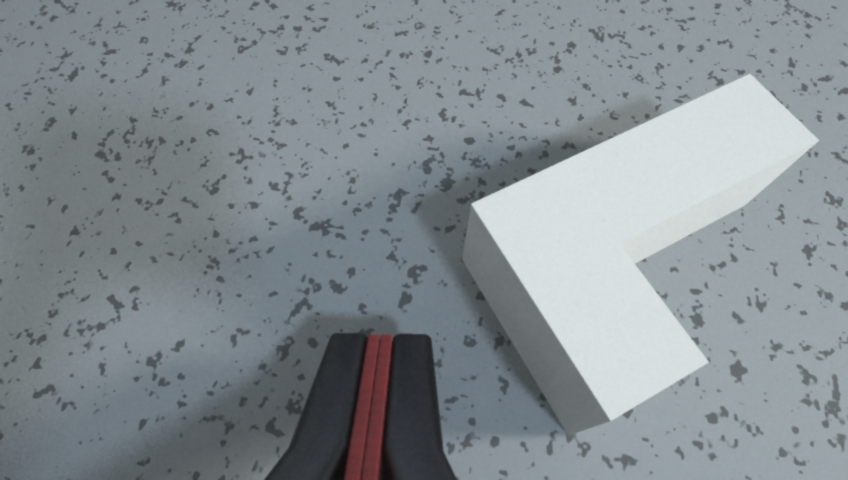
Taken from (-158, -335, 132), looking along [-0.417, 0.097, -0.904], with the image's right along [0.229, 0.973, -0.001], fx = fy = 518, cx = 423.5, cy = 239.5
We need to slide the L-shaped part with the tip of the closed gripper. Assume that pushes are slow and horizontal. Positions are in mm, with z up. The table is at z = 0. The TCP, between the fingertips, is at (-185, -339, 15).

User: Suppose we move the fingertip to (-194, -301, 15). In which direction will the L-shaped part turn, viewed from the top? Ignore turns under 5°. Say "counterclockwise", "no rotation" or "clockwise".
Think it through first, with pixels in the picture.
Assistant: The push goes from (381, 360) to (527, 285).
In the picture, it goes mostly right.
The center of mass is at (618, 237).
The push's line passes through the center of mass.
Pushing right, through the center of mass, slides it with almost no turn.
Answer: no rotation
